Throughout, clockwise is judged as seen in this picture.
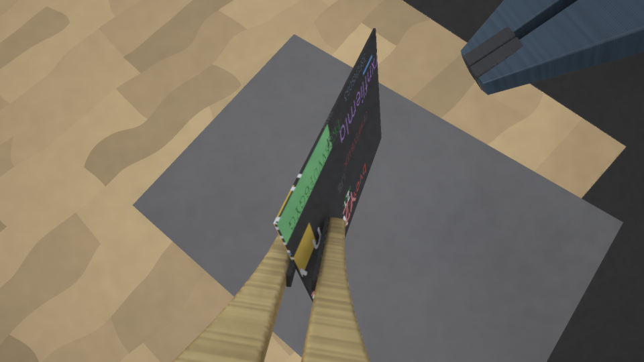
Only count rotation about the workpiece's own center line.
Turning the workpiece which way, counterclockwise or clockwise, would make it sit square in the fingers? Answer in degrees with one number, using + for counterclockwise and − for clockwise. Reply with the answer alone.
-11
